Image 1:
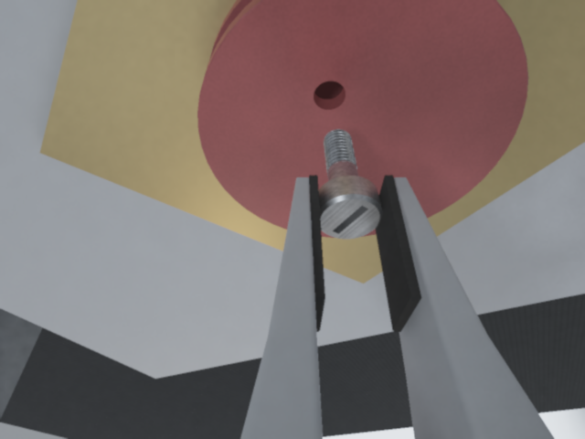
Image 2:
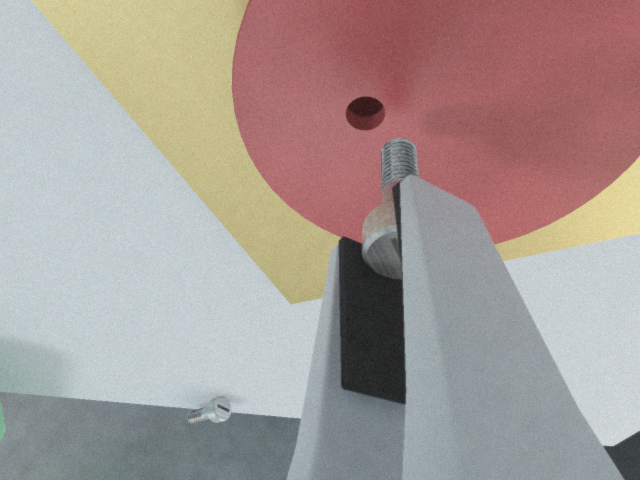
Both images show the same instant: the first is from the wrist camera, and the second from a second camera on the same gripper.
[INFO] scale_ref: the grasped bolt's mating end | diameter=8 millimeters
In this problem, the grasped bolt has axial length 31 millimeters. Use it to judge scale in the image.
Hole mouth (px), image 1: (329, 95)
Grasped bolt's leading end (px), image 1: (337, 140)
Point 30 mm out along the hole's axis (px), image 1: (338, 164)
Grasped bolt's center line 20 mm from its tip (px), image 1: (344, 188)
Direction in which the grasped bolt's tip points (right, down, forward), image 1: [-0.01, -0.73, 0.68]
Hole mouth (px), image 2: (365, 114)
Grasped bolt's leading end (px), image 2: (398, 151)
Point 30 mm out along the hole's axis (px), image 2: (365, 204)
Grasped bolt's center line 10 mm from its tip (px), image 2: (400, 181)
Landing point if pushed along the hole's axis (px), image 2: (396, 123)
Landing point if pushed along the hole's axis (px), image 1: (334, 118)
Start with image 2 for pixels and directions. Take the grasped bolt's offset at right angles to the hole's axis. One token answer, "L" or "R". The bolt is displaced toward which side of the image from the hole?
R
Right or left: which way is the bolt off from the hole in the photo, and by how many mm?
Right, 7.2 mm
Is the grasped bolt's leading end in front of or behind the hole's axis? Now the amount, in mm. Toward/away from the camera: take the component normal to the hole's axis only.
3.1 mm behind
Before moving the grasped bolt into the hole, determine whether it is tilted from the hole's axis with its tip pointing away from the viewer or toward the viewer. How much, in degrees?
1 degree away
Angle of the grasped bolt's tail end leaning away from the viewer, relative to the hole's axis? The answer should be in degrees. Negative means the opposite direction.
-1
